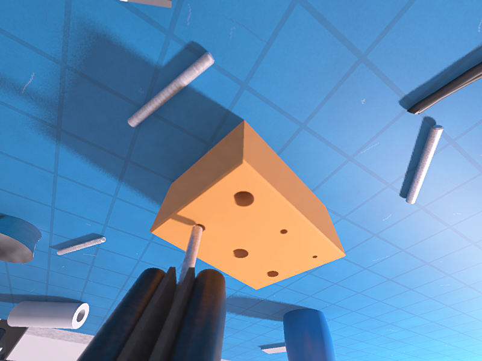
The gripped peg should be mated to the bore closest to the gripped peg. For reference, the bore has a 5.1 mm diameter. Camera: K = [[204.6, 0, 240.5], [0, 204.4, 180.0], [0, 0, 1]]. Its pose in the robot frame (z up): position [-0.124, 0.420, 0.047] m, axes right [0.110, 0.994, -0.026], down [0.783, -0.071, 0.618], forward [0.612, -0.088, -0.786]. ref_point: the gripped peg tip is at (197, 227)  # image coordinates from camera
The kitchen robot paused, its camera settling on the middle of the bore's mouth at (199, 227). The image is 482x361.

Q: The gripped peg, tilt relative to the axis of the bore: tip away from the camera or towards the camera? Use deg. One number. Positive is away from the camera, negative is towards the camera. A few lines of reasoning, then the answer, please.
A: If it were straight, the gripped peg would be seen about 53° from end-on
It's seen about 52° from end-on
Its rear end leans 53 - 52 = 1° towards the camera, so its tip points away from the camera
Final answer: 1
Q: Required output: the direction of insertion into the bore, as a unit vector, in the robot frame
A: [0.00, 0.00, -1.00]
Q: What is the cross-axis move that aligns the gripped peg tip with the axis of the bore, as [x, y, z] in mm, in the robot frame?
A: [1.8, 0.2, 0.0]
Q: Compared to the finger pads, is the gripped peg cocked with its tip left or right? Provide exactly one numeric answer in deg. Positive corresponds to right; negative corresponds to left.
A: 0
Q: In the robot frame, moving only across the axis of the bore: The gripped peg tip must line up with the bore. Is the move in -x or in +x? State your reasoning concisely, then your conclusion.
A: Move right ≈ 0.8 mm, along [0.37, 0.93, 0.00]
Move away from the camera ≈ 1.6 mm, along [0.93, -0.37, 0.00]
x: 0.8 × 0.37 + 1.6 × 0.93 = 1.8 mm
Final answer: +x
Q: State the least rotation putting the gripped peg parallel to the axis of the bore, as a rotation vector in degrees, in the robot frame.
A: [0, 0, 0]
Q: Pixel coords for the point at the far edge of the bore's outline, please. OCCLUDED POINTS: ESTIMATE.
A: (198, 231)
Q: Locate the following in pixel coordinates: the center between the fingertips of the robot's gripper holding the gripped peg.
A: (184, 294)
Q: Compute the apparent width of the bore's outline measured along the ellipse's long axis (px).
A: 11
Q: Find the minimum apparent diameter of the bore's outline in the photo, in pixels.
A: 7
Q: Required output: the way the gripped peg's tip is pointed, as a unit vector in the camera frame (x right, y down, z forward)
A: [0.02, -0.62, 0.79]
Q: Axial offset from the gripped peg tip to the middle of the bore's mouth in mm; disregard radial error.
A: 1.3 mm
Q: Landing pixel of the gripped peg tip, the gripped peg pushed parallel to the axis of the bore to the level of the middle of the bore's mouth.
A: (198, 225)
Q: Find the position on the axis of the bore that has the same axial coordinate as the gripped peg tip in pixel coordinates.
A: (198, 230)
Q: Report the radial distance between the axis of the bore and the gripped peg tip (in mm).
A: 1.8
